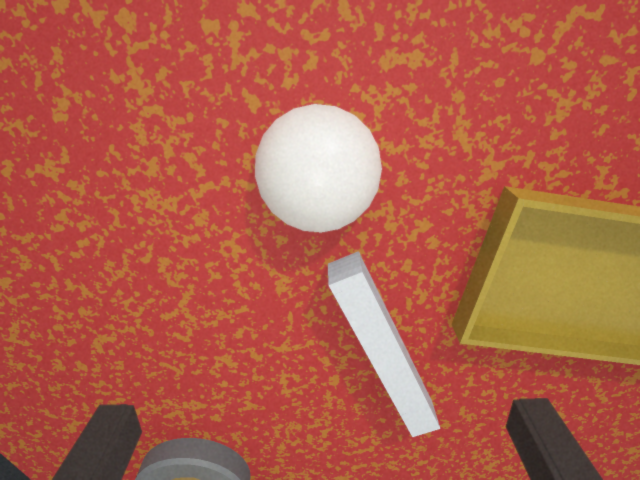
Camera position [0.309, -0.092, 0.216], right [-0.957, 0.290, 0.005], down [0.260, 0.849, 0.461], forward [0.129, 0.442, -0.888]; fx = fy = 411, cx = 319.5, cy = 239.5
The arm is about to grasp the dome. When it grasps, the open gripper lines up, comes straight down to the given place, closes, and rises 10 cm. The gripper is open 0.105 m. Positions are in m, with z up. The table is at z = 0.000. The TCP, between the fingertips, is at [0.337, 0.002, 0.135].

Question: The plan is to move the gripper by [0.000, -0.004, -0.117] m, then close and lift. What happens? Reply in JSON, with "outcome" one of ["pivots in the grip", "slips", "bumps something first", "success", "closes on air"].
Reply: {"outcome": "slips"}

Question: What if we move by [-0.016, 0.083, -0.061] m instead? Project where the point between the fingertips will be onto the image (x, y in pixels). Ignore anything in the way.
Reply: [400, 415]

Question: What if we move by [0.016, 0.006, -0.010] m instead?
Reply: [281, 411]

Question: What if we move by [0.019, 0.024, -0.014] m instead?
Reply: [291, 438]

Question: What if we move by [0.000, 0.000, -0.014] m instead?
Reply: [322, 378]

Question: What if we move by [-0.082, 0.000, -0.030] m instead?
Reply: [566, 284]

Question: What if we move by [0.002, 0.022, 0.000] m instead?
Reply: [338, 463]

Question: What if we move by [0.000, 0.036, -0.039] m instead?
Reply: [347, 393]
